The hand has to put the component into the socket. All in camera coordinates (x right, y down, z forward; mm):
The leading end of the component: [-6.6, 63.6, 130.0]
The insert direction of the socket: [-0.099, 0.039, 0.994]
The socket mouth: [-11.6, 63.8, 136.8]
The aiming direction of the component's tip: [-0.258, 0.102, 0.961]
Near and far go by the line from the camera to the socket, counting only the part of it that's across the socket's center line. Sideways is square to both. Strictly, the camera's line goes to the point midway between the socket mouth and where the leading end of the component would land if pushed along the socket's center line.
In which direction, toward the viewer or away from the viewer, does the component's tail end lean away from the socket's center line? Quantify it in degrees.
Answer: toward, 3°

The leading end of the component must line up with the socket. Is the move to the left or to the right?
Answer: left

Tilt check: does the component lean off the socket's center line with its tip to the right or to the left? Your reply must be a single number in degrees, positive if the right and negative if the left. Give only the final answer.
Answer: -10
